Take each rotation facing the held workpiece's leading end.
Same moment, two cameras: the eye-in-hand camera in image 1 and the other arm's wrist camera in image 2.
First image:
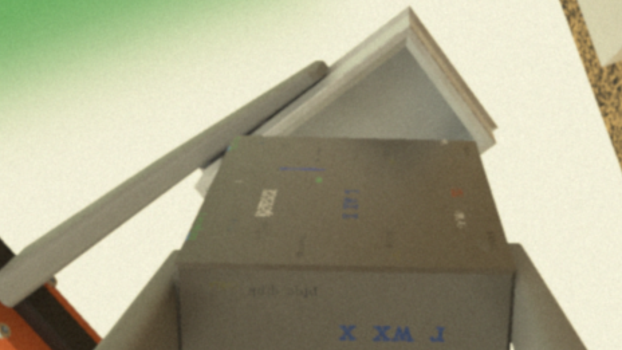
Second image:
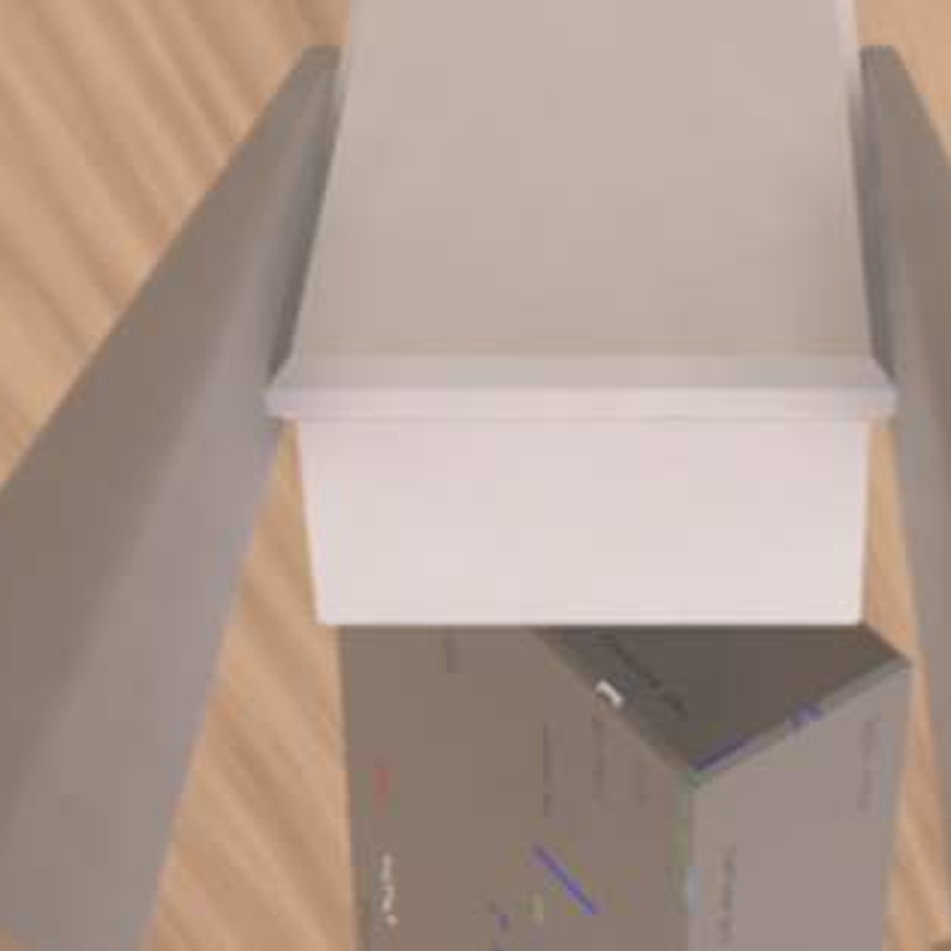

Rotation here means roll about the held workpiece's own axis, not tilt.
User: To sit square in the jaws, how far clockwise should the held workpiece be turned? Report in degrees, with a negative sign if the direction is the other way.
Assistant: +2
